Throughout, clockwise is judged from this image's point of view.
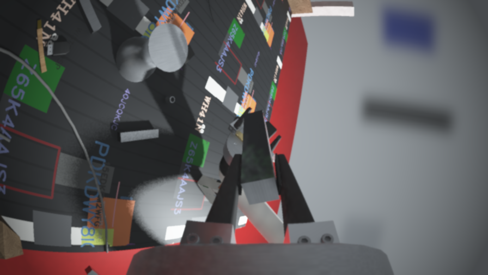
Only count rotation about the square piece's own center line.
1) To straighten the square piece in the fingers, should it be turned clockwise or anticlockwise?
clockwise
